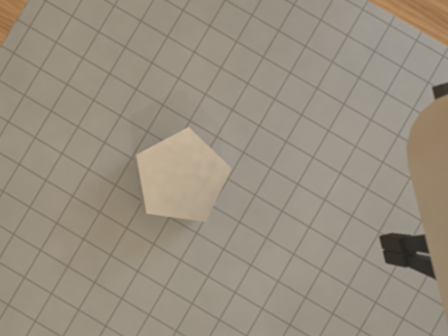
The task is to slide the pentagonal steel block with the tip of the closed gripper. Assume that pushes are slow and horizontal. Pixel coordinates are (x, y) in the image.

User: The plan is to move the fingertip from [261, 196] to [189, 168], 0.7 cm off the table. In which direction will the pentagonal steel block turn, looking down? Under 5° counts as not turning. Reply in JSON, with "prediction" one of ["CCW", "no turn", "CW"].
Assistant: {"prediction": "CCW"}
